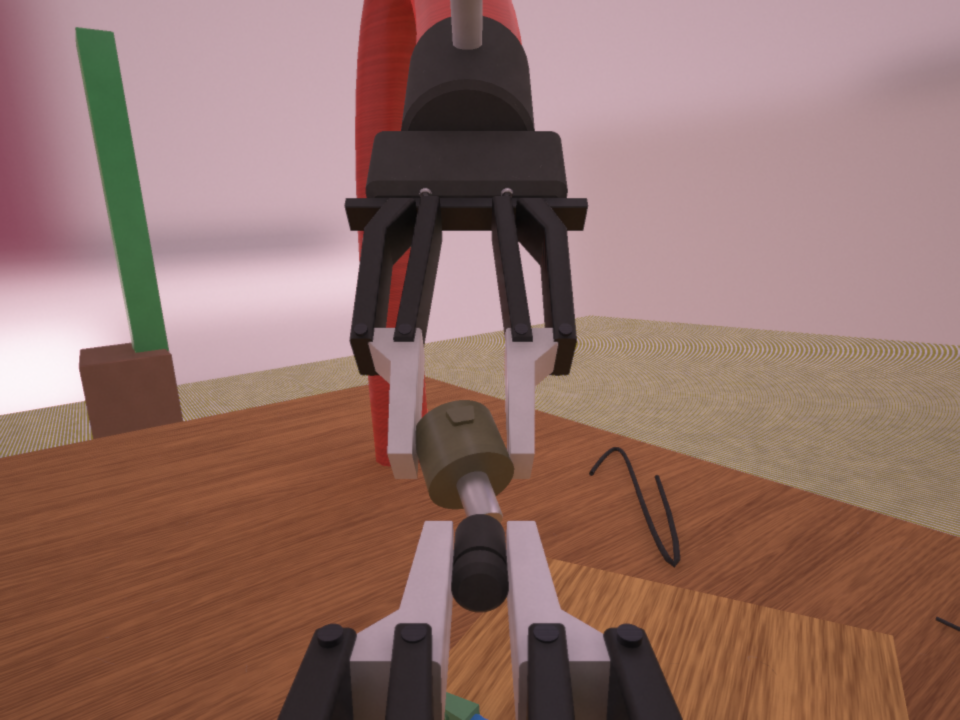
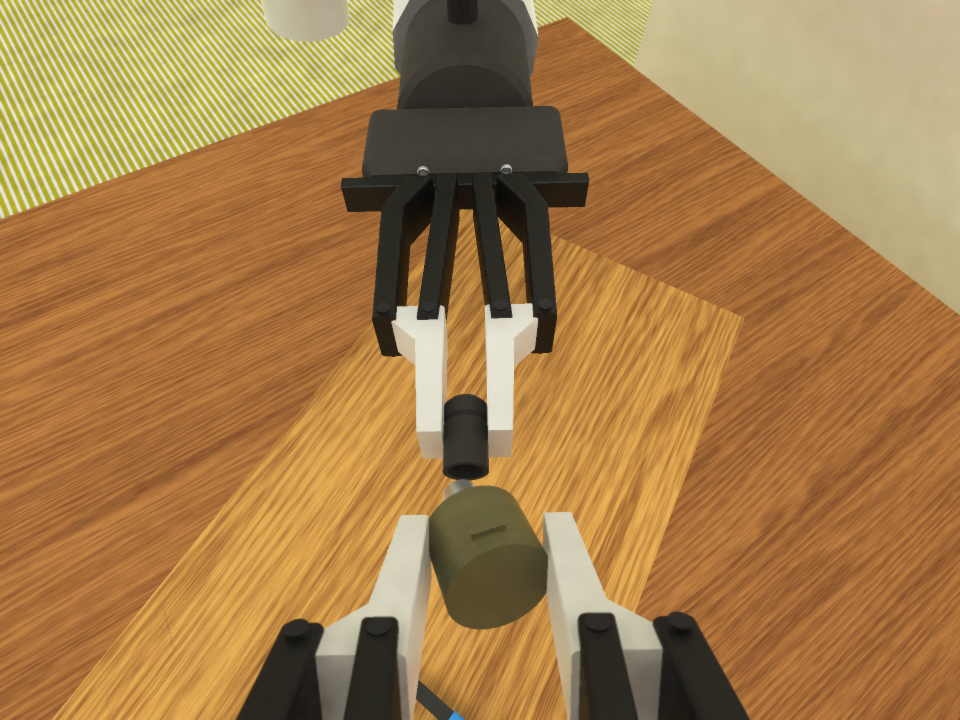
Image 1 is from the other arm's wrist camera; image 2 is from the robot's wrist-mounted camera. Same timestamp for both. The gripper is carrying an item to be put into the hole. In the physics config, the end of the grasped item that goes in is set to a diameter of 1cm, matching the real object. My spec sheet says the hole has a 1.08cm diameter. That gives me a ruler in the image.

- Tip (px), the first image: [486, 522]
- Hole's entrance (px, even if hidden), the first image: [479, 536]
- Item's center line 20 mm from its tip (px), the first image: [467, 467]
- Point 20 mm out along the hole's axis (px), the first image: [479, 501]
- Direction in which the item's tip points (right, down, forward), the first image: [0.30, 0.65, -0.70]
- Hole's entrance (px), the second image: [465, 471]
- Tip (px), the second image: [458, 492]
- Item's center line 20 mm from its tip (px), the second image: [479, 540]
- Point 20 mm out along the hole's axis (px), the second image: [465, 538]
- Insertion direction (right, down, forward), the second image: [-0.01, -0.83, 0.56]
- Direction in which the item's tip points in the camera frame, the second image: [-0.30, -0.43, 0.85]
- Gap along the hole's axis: 7 mm
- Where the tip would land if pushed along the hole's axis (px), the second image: [459, 471]
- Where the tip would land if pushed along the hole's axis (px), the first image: [487, 535]
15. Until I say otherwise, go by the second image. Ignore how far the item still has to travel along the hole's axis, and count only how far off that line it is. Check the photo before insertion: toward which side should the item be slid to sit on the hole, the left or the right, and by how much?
The right, 2 mm
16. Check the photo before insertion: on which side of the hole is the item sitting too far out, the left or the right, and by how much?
The left, 2 mm
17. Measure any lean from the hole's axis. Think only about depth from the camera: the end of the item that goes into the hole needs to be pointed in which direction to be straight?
Toward the camera
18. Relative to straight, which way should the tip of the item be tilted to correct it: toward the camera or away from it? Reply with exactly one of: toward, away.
toward
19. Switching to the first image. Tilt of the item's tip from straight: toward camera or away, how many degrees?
Away, 29°
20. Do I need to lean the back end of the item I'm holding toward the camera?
No.
